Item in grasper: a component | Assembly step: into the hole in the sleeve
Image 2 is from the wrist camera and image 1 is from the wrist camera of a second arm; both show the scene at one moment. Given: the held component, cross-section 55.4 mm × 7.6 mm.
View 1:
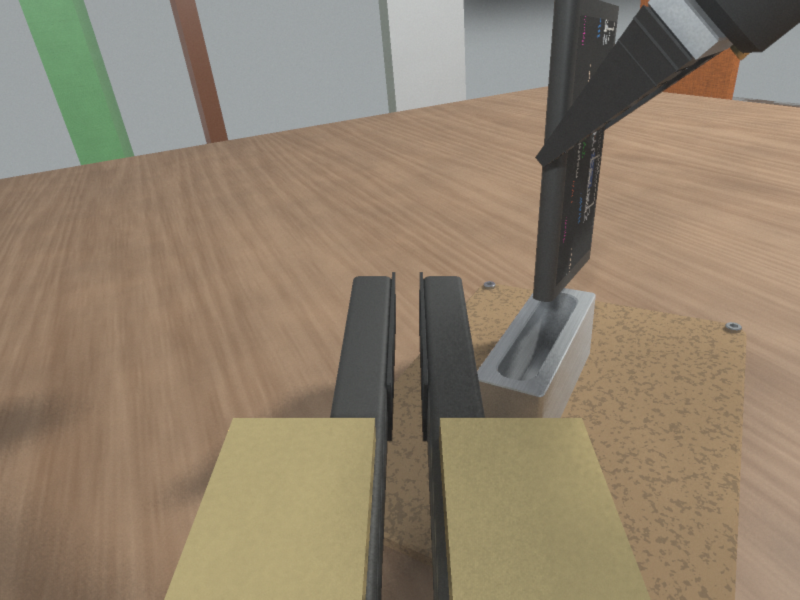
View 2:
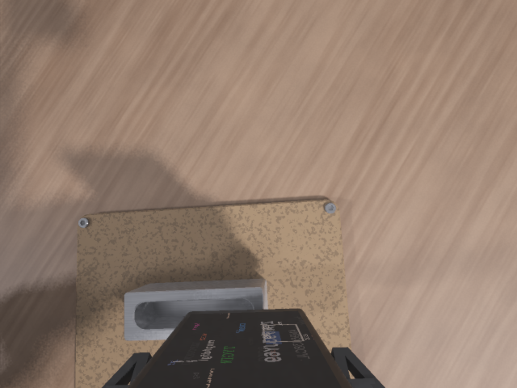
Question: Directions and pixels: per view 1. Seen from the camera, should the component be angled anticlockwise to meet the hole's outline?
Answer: Yes

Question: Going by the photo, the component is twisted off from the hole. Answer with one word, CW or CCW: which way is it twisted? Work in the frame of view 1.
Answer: CW

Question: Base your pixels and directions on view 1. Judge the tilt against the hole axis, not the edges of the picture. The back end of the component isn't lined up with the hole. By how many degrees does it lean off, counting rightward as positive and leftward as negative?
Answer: +2°

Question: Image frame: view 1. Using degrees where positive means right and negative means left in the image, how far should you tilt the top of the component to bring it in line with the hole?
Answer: -2°

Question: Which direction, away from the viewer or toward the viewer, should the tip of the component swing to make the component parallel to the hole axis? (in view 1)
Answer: away

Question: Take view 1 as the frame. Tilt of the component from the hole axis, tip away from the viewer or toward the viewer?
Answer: toward

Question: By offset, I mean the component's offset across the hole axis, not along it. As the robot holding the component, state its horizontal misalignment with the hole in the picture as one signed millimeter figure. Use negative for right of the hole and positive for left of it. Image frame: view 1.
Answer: -7.3 mm

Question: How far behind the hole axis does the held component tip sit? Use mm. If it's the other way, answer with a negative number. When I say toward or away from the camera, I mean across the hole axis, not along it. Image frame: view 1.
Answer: +26.7

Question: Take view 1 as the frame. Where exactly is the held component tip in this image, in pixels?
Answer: (563, 276)

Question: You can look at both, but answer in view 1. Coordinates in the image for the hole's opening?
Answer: (540, 330)

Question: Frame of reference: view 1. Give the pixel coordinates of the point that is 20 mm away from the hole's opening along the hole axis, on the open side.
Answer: (542, 282)

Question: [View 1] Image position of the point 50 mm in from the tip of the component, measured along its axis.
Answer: (576, 145)

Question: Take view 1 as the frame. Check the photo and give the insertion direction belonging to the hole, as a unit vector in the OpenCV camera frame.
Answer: [0.08, 0.87, 0.49]

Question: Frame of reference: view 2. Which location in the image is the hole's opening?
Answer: (192, 314)

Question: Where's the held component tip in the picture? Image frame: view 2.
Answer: (245, 318)

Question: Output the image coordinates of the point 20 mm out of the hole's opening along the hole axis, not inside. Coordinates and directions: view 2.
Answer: (179, 326)

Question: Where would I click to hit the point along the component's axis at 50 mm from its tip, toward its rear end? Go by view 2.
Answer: (241, 362)

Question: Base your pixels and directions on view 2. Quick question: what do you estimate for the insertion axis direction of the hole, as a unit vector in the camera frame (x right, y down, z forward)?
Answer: [0.09, 0.12, 0.99]

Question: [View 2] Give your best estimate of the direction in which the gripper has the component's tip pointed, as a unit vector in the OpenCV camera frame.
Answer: [-0.02, 0.12, 0.99]

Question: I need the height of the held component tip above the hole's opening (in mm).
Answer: 9.4 mm

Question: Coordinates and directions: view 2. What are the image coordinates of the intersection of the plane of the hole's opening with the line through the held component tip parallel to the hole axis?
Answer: (247, 313)

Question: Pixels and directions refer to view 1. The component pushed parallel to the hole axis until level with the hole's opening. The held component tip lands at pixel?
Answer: (562, 296)
